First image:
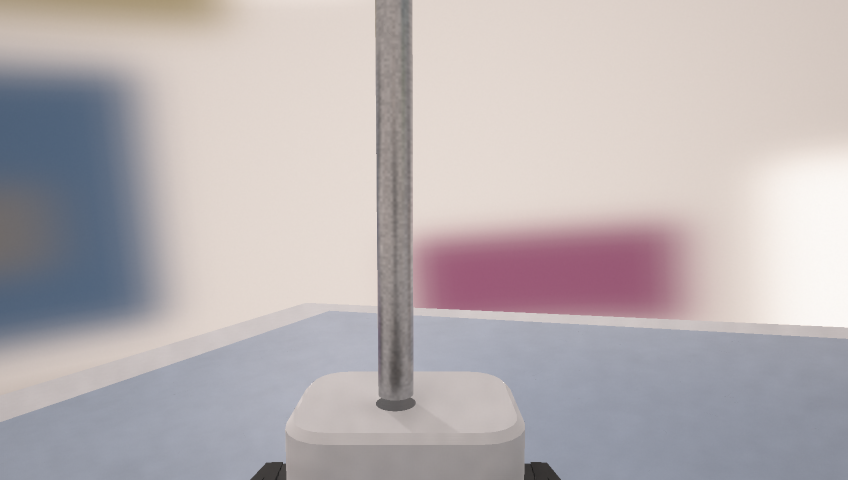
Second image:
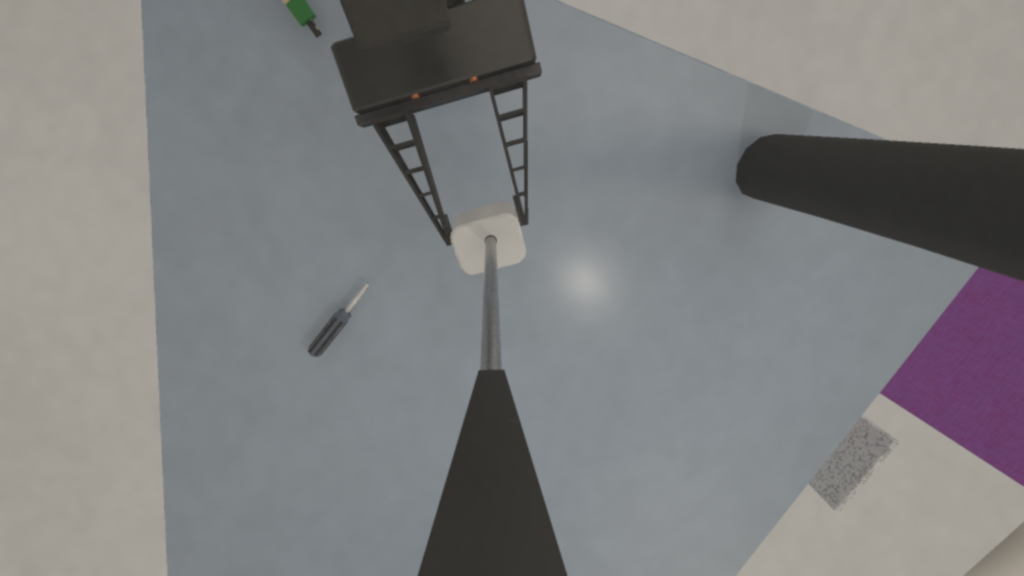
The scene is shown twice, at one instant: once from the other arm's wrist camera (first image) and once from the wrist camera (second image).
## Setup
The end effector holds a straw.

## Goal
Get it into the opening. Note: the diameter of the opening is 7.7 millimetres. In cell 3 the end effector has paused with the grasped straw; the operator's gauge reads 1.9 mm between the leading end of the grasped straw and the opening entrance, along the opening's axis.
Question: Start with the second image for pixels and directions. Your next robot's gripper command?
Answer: It's lined up and straight, so guide it straight in.
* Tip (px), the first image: (395, 393)
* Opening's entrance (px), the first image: (395, 403)
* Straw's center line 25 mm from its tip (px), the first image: (395, 264)
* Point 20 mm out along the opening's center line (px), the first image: (395, 300)
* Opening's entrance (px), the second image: (490, 241)
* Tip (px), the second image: (490, 241)
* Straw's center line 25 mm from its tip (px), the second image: (490, 255)
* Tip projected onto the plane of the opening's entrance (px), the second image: (490, 241)
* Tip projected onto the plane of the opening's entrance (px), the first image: (395, 403)
